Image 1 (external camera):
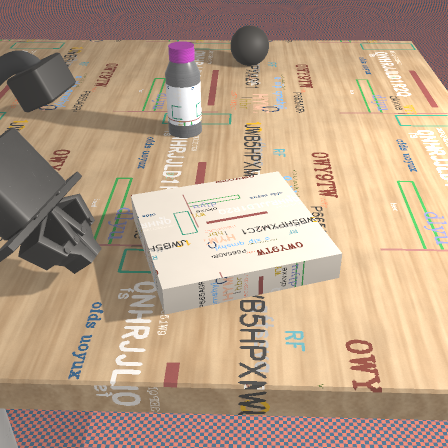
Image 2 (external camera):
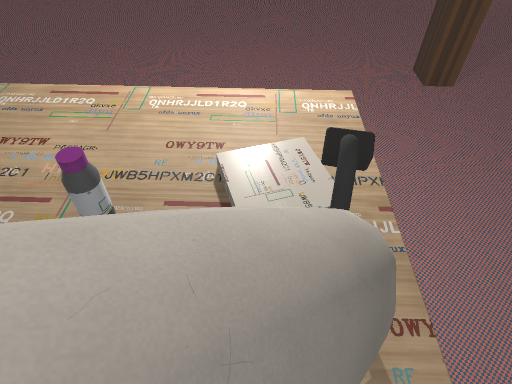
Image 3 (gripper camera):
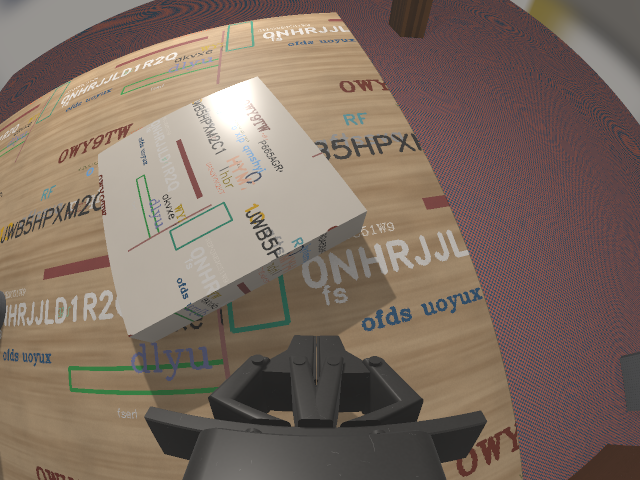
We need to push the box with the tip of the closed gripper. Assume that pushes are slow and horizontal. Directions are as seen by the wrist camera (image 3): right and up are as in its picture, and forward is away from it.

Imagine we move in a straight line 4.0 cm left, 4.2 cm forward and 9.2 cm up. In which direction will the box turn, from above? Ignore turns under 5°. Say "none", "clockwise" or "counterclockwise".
counterclockwise
